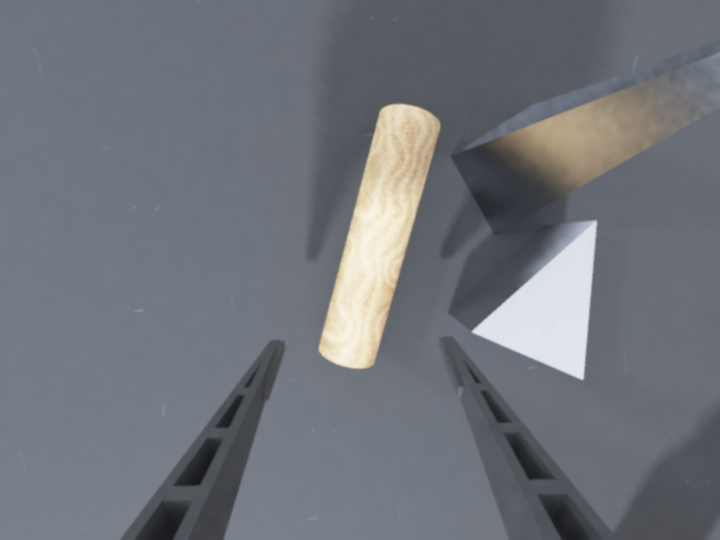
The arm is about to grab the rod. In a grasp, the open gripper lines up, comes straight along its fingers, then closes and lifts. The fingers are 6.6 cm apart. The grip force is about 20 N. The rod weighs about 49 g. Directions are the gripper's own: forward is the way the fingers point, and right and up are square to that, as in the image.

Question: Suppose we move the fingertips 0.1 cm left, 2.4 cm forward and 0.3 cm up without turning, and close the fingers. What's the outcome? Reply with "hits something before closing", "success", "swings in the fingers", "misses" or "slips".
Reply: success

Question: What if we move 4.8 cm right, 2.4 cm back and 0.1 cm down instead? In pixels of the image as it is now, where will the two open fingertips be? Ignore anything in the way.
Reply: (404, 387) and (590, 384)

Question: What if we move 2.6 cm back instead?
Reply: (267, 395) and (457, 391)

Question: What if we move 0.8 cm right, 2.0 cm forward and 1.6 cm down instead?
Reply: (312, 343) and (439, 340)

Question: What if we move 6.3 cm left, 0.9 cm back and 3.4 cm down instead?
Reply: (151, 420) and (296, 417)

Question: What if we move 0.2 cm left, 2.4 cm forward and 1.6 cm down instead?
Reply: (294, 337) and (418, 335)

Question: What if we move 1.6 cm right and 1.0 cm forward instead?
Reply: (324, 329) and (467, 326)

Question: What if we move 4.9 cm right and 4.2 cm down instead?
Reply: (396, 409) and (529, 407)

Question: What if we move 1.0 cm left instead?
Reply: (262, 344) and (415, 341)
